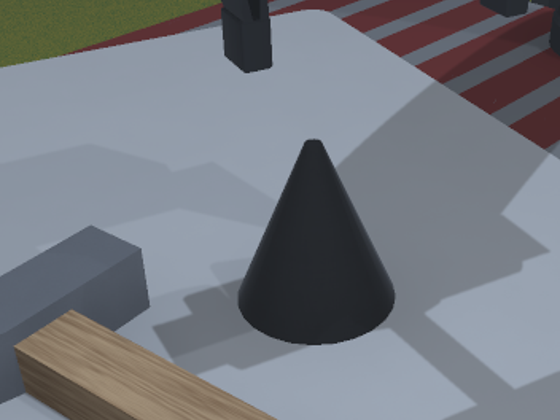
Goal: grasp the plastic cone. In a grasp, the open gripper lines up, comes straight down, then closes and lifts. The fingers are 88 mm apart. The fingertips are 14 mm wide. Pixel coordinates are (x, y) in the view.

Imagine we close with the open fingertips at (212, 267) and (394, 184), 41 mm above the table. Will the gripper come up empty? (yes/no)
no
